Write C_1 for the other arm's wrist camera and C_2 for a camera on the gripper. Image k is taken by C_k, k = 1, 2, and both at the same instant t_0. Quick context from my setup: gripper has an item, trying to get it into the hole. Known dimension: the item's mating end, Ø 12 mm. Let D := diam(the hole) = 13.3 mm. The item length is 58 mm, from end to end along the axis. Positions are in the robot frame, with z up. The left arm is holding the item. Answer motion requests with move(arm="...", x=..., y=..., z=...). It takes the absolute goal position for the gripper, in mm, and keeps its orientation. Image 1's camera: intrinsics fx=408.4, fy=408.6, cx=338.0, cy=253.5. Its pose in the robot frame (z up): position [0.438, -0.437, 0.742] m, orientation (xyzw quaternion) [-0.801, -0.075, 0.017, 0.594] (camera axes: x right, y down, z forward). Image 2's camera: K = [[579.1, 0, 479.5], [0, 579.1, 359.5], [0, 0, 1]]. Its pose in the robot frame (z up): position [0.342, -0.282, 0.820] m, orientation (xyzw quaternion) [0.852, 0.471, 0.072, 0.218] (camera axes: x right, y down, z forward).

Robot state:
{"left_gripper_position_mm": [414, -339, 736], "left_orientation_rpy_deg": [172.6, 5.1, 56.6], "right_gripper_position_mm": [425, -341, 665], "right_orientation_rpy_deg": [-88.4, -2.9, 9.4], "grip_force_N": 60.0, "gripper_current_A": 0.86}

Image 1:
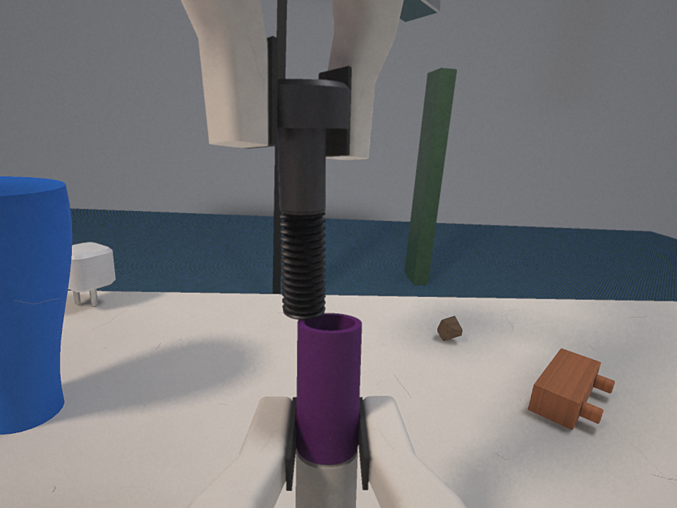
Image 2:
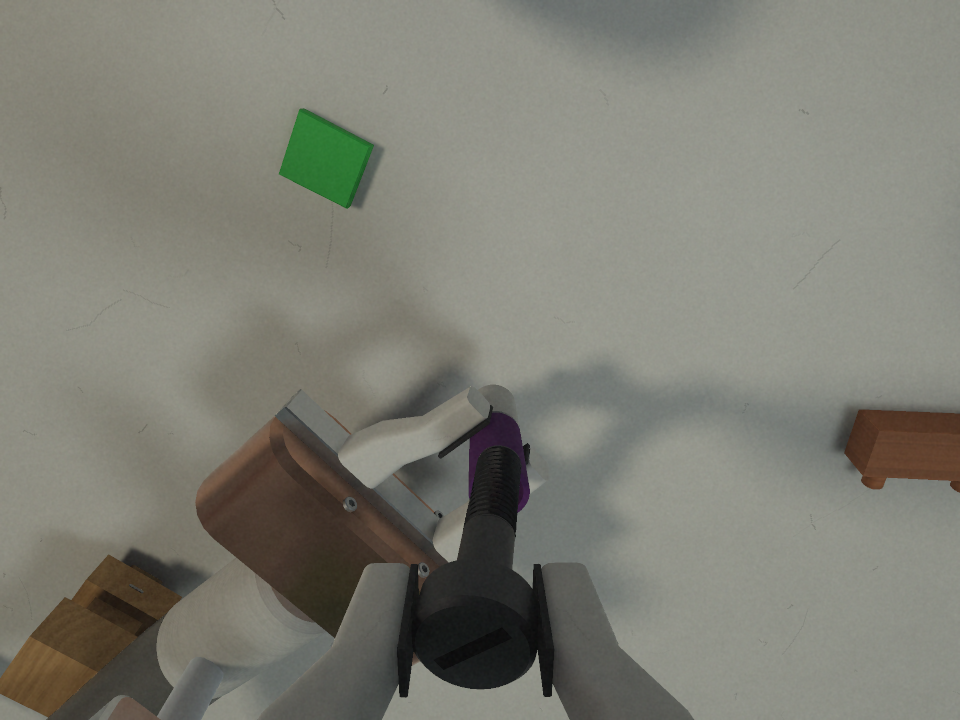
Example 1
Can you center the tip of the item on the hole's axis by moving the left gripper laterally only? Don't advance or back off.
move(arm="left", x=422, y=-344, z=737)
